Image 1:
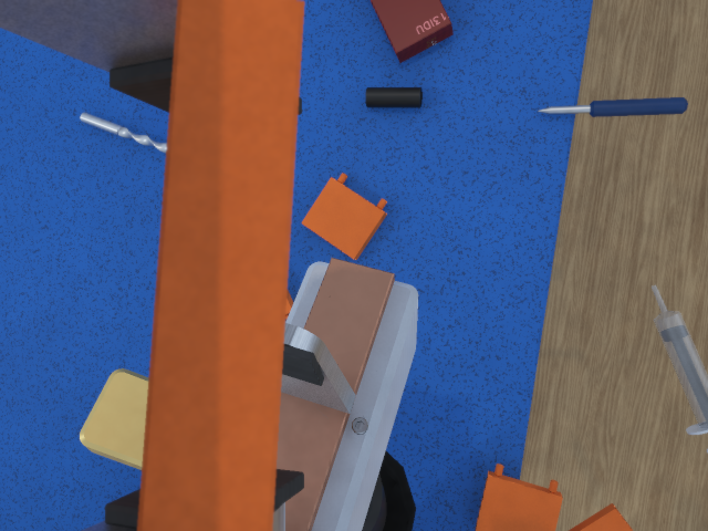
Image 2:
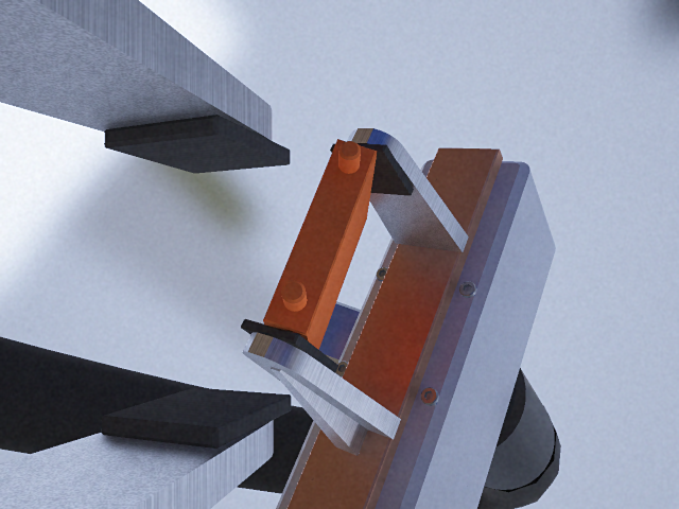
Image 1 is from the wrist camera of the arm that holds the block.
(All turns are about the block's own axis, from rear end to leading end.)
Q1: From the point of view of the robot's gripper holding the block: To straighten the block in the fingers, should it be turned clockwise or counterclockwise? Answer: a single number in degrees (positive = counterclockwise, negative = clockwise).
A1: 4
